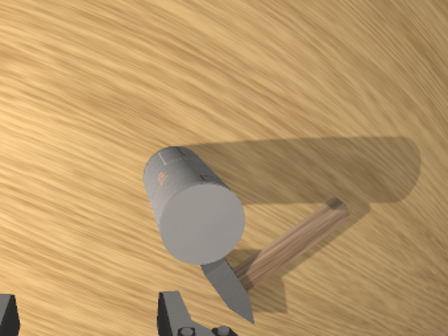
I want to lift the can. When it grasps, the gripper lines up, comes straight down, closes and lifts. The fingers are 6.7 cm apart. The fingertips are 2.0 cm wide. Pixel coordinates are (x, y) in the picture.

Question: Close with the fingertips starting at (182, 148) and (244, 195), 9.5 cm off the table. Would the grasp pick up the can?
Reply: No.
